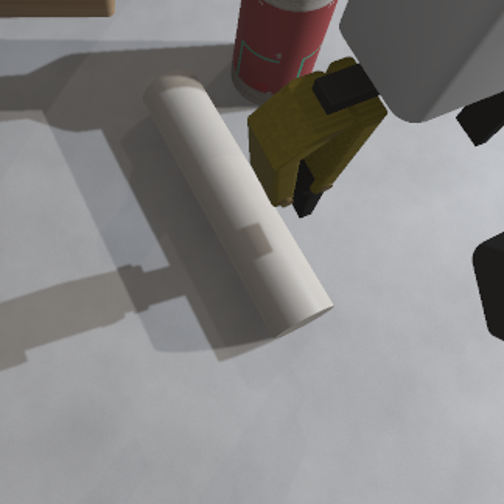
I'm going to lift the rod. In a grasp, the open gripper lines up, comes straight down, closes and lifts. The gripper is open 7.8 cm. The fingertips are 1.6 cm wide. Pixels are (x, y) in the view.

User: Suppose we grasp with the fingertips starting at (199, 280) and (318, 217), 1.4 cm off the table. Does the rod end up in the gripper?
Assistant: Yes
